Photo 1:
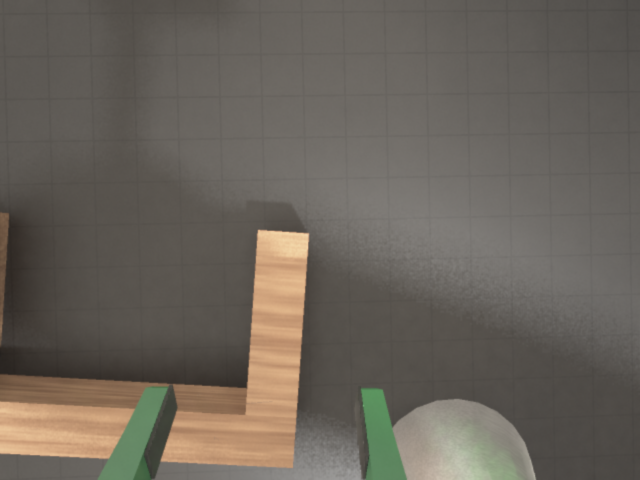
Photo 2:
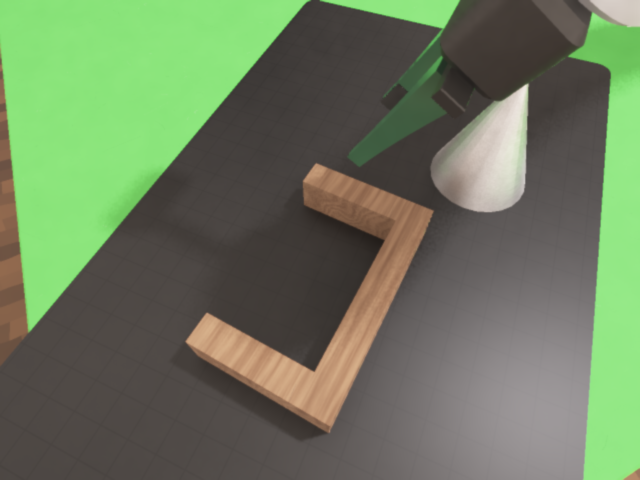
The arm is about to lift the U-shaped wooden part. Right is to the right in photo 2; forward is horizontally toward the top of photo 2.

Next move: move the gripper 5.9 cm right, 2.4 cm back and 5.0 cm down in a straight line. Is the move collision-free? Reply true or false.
true
